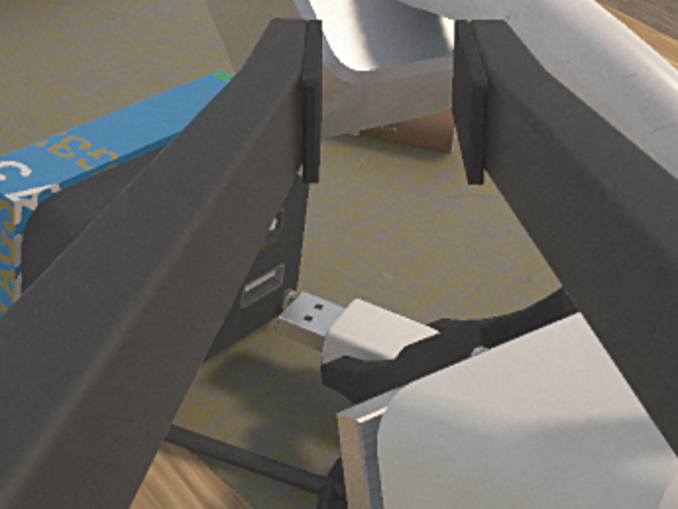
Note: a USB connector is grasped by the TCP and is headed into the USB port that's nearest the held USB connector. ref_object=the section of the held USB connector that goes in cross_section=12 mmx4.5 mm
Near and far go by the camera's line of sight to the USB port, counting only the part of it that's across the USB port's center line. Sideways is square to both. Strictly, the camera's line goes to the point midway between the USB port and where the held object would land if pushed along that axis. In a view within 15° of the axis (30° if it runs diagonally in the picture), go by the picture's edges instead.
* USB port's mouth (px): (262, 285)
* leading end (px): (289, 311)
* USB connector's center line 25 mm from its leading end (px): (392, 354)
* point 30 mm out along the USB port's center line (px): (366, 351)
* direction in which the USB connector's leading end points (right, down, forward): [-0.89, -0.29, 0.35]
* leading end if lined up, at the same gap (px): (292, 305)
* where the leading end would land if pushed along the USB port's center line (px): (258, 292)
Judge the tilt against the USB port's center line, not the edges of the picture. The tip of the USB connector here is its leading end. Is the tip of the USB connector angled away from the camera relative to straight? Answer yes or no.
no
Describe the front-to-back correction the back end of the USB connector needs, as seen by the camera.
Leaning toward the camera
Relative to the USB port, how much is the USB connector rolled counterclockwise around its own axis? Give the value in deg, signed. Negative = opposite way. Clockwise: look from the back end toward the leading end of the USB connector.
-3
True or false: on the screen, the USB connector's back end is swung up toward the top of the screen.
True
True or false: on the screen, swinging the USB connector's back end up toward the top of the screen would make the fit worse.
True
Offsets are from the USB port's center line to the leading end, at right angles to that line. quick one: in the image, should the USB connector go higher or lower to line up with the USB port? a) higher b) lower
a
